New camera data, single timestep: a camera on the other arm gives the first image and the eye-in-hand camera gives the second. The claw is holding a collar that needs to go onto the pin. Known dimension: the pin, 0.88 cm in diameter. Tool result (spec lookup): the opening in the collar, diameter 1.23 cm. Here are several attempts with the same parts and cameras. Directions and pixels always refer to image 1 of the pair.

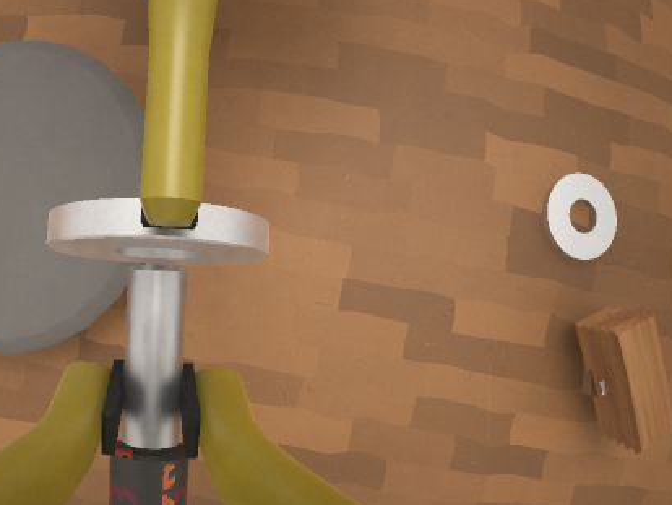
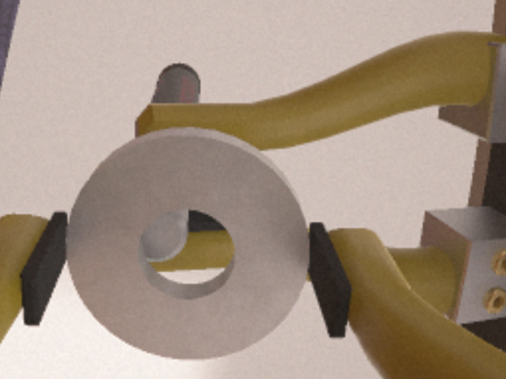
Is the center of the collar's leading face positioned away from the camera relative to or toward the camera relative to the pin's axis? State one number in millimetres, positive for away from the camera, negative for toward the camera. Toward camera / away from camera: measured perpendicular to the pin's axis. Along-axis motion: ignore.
-5

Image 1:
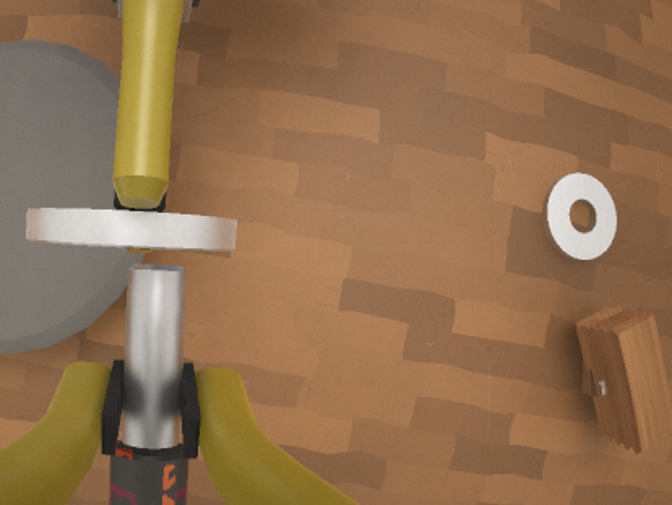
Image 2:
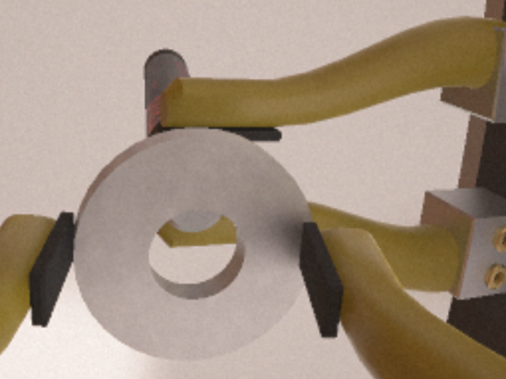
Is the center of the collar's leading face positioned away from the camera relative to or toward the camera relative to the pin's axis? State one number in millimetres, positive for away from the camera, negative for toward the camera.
0
